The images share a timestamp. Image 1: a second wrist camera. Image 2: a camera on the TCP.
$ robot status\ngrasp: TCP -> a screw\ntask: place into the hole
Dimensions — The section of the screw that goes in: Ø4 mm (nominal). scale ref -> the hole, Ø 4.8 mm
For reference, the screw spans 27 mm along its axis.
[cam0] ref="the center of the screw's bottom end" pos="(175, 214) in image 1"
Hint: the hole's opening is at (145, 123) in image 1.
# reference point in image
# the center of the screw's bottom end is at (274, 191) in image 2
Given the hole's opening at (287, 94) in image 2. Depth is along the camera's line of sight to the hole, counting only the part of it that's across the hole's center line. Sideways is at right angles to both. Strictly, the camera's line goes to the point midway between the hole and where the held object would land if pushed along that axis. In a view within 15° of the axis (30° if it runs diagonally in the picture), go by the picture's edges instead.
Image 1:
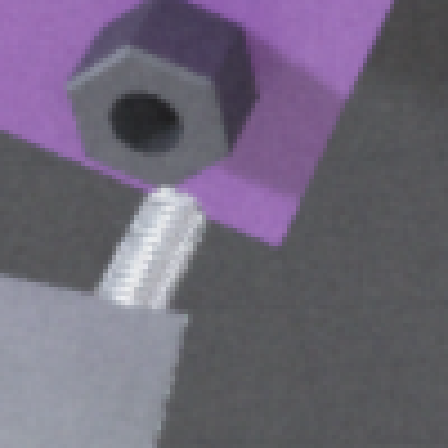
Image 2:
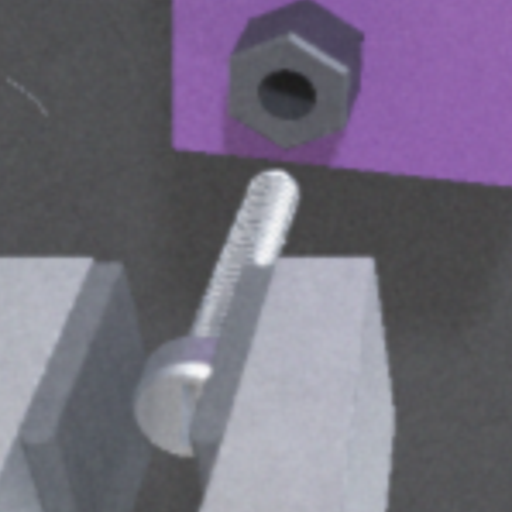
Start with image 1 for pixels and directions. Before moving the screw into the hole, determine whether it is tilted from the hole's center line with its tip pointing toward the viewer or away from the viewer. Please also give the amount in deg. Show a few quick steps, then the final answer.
If it were straight, the screw would be seen about 41° from end-on
It's seen about 40° from end-on
Its tail end leans 41 - 40 = 1° toward the viewer, so its tip points away from the viewer
Final answer: 1 deg away
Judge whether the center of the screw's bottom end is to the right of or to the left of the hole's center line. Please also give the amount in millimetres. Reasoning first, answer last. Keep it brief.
Tip at (175, 214), hole at (145, 123)
Gap along the axis ≈ 7.8 mm
Pushed straight in, it lands at (213, 140)
Its miss has a component of 67.6 px to the right
Scale that way ≈ 16.06 px/mm
Offset = 67.6 / 16.06 = 4.2 mm
Final answer: 4.2 mm right
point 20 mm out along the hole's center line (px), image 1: (29, 327)
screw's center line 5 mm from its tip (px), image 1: (149, 265)
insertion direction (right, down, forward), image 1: [0.11, -0.50, 0.86]
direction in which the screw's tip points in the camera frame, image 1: [0.10, -0.49, 0.86]
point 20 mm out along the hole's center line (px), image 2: (226, 231)
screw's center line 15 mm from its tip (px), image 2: (231, 306)
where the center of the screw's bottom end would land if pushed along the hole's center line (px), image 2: (295, 140)
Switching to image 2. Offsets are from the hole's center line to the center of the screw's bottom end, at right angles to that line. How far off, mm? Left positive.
-2.1 mm
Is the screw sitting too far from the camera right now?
Yes
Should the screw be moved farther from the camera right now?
No
